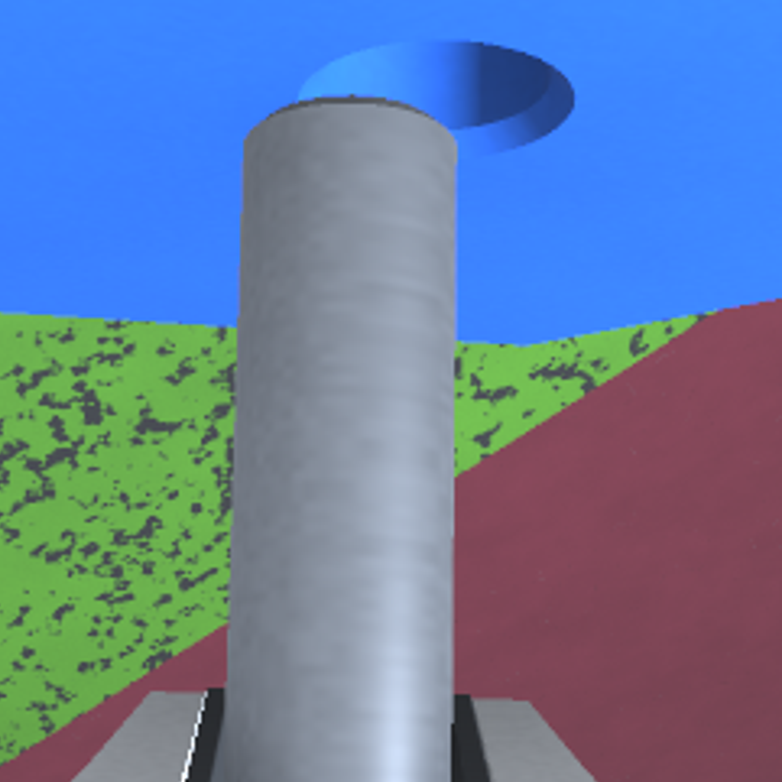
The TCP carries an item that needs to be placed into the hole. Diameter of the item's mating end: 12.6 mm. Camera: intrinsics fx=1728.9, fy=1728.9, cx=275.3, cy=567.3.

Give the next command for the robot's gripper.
Move the item 4.9 mm right and 3.7 mm towards the camera. Then push it straight in.
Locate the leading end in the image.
(350, 134)
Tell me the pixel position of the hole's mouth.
(435, 105)
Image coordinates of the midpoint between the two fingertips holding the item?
(337, 758)
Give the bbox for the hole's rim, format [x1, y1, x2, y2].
[321, 52, 550, 151]
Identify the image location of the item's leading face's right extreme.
(441, 134)
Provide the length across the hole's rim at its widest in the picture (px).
229
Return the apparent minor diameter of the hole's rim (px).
99
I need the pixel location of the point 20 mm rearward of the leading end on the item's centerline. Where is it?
(343, 466)
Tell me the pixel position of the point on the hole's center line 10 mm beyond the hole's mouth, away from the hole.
(433, 274)
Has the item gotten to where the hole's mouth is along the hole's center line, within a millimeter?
yes
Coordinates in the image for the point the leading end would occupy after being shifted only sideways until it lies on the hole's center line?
(435, 107)
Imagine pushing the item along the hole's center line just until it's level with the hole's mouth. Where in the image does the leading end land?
(350, 132)
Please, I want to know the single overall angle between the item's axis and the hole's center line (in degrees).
0.0
